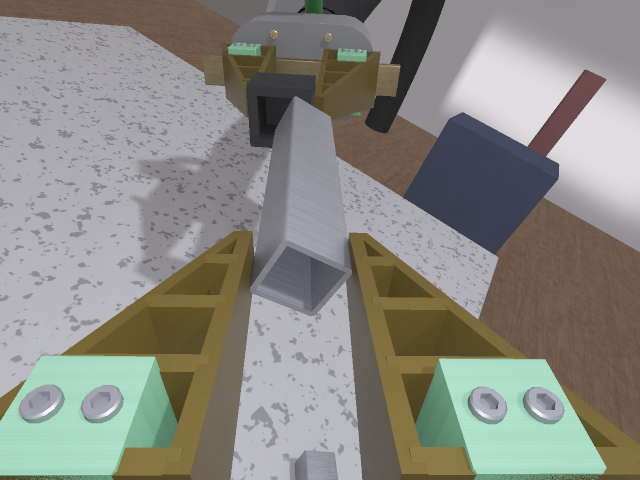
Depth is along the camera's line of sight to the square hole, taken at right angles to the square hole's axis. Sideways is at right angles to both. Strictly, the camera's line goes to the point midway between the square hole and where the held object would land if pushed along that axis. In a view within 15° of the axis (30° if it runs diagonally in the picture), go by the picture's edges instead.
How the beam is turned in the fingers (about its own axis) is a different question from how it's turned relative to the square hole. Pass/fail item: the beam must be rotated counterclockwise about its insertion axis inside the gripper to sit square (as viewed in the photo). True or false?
True
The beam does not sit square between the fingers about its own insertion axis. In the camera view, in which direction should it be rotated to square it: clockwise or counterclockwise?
Counterclockwise
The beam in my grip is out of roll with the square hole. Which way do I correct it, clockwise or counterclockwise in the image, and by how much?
Counterclockwise, by 29°.
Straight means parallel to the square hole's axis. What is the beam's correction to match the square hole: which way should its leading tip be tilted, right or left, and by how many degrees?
Right, 6 degrees
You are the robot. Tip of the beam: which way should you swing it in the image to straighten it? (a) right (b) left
a
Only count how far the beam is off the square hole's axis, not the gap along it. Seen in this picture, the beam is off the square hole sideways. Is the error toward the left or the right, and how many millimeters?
Toward the right, 11 mm
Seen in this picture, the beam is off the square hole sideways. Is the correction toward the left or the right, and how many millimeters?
Toward the left, 11 mm
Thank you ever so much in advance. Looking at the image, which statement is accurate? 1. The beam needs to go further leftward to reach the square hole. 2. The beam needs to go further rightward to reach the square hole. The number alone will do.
1
